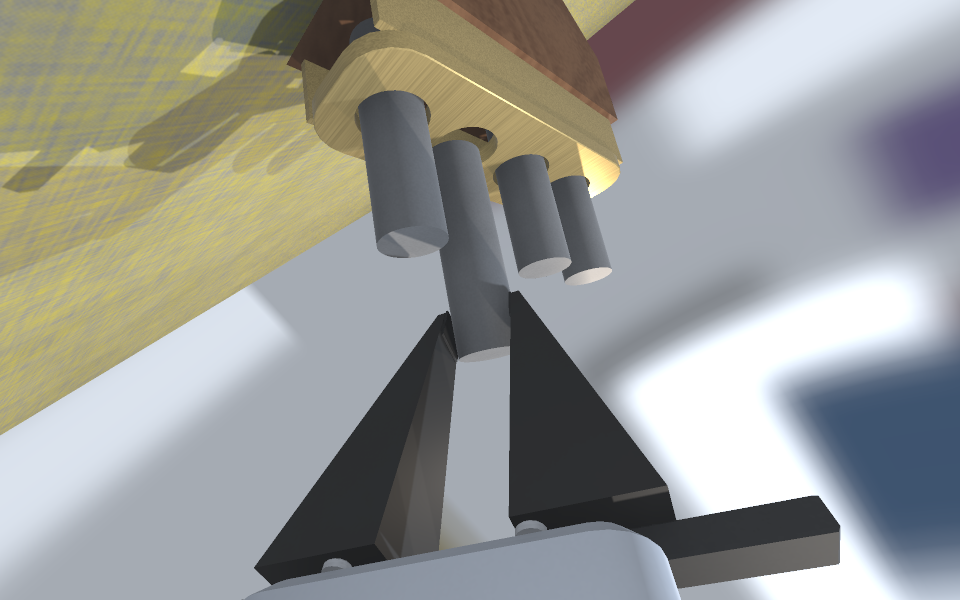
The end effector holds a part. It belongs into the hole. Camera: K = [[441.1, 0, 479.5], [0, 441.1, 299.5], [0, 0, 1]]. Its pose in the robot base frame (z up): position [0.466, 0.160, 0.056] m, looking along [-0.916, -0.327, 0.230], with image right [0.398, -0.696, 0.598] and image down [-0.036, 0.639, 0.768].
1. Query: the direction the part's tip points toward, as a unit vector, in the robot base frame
[-0.30, -0.56, -0.77]
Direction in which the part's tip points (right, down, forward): [-0.19, -0.94, 0.28]
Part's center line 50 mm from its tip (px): (474, 271)
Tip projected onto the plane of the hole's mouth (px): (450, 152)
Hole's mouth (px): (465, 149)

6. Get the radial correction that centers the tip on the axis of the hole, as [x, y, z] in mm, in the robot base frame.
[3.1, -5.1, 2.5]

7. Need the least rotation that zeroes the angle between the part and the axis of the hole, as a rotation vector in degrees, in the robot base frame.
[0, 0, 0]
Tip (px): (451, 158)
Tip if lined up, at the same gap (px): (466, 154)

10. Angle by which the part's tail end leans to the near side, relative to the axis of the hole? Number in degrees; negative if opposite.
0

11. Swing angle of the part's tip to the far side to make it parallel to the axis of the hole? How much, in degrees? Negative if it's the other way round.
0
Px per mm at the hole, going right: 2.4
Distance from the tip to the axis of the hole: 6.4 mm
